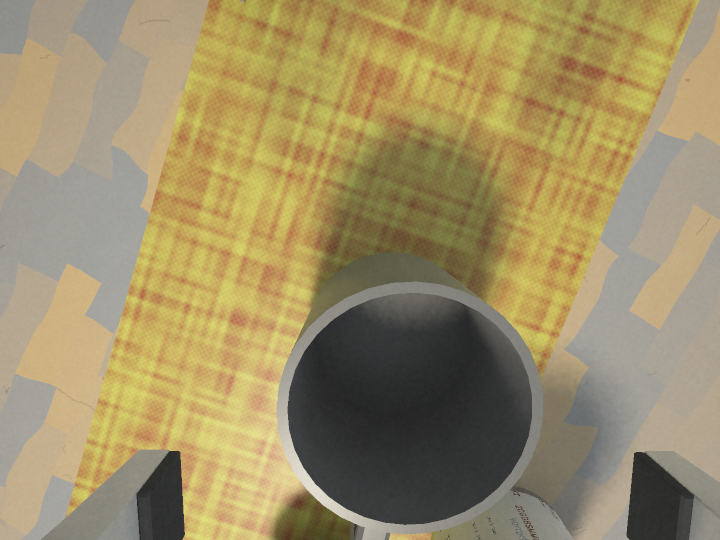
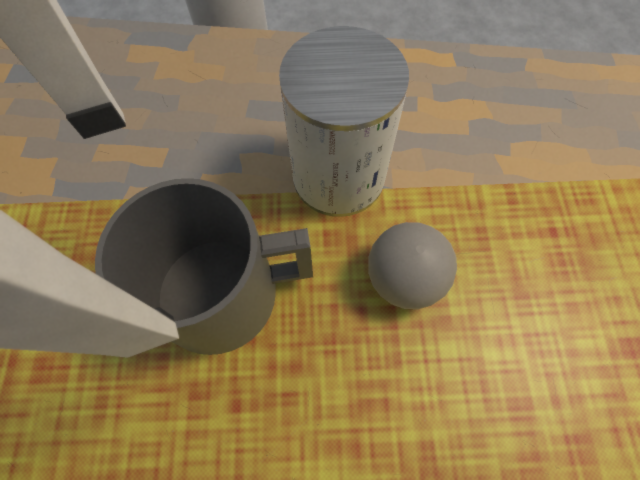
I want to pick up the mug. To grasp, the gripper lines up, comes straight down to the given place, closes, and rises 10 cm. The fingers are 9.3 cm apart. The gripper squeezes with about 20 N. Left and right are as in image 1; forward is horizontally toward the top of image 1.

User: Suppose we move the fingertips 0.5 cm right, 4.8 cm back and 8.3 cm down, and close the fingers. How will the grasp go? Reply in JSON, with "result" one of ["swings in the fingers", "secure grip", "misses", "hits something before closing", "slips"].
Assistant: {"result": "secure grip"}

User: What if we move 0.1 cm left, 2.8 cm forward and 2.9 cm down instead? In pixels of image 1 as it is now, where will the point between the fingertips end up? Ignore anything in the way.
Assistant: [394, 328]

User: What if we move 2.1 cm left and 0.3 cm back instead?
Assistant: [304, 504]
